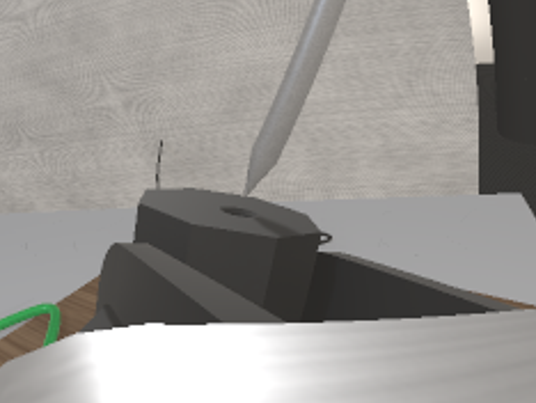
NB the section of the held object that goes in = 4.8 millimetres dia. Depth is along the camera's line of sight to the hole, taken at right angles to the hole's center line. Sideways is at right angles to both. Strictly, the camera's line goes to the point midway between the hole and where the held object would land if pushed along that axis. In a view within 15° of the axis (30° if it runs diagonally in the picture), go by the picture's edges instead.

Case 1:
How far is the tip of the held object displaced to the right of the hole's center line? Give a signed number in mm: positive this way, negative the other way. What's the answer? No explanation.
+0.6

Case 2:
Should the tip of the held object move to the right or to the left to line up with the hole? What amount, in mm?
Left, 0.6 mm

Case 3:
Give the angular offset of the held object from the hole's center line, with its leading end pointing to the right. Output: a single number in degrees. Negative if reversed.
-18

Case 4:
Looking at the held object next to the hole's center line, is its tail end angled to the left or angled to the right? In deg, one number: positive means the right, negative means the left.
+18

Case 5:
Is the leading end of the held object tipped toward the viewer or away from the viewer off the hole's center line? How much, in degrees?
Away, 4 degrees

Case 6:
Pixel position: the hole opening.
(239, 212)

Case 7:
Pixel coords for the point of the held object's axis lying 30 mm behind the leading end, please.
(319, 27)

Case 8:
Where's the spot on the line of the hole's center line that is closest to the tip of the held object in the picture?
(241, 197)

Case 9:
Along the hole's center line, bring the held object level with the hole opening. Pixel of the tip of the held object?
(243, 208)
